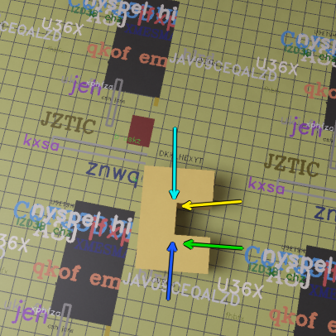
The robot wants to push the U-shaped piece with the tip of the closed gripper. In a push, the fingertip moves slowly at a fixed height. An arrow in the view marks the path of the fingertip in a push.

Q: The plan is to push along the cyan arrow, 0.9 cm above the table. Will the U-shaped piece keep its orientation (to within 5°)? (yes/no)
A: yes
